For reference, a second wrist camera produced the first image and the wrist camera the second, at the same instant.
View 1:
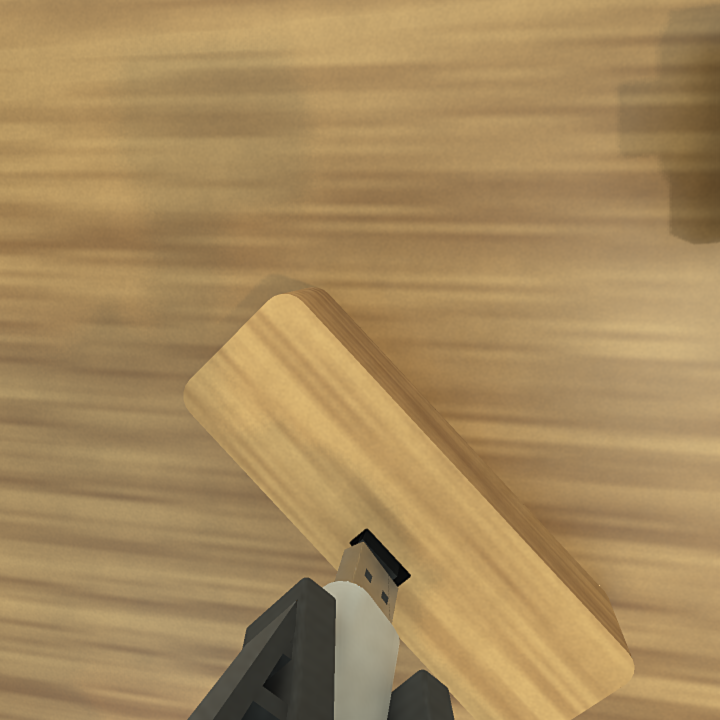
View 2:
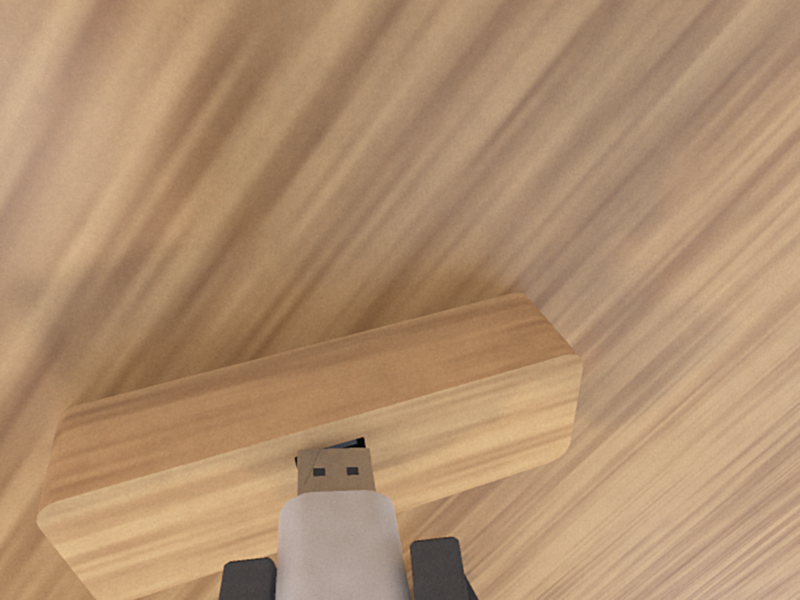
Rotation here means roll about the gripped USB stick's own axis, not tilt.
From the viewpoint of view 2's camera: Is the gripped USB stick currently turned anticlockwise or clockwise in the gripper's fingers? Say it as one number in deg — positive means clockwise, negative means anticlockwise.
11
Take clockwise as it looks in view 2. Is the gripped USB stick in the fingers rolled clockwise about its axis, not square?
Yes
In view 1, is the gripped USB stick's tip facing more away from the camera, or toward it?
Away
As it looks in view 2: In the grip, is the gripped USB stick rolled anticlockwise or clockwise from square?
Clockwise
